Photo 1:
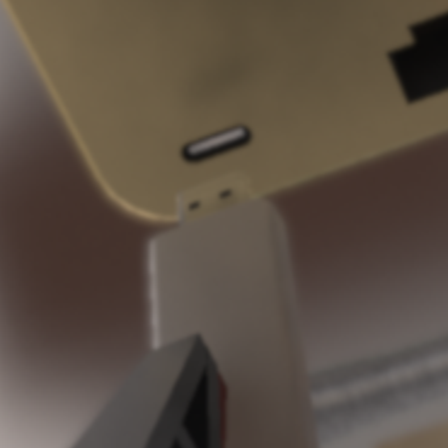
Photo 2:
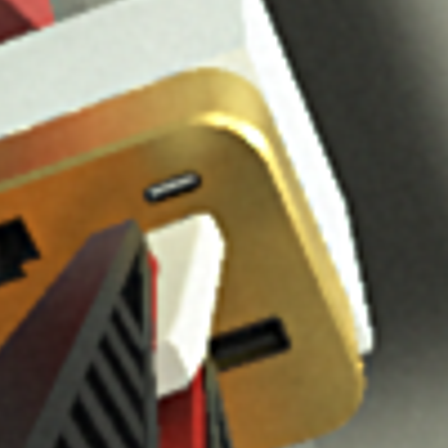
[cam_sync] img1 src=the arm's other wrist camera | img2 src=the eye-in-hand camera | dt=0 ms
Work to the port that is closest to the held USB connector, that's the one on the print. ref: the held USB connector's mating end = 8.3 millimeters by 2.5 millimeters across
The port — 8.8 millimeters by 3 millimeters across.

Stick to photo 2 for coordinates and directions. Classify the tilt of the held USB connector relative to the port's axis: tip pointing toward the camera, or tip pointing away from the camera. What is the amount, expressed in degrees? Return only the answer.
Away, 10 deg
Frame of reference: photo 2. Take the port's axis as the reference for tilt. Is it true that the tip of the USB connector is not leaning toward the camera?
Yes
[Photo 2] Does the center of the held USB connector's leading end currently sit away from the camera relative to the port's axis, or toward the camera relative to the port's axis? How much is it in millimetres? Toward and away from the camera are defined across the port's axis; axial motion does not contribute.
Away, 1.0 mm
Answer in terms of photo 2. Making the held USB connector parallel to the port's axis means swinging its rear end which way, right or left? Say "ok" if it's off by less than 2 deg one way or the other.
Right
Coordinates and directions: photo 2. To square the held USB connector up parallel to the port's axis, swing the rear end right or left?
Right
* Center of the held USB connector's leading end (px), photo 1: (212, 186)
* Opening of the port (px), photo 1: (216, 144)
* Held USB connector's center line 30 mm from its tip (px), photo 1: (234, 408)
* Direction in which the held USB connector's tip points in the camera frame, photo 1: [-0.06, -0.60, 0.80]
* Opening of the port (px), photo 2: (172, 187)
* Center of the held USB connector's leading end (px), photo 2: (173, 231)
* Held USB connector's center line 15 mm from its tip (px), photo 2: (161, 270)
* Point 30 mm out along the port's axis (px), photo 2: (163, 304)
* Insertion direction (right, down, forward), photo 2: [0.06, -0.28, 0.96]
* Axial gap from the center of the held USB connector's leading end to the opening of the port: 10.6 mm
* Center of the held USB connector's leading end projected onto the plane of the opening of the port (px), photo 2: (175, 194)
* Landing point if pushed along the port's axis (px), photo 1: (212, 136)
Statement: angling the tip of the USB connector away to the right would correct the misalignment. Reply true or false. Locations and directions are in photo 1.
true
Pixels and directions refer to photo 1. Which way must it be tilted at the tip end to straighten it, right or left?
right
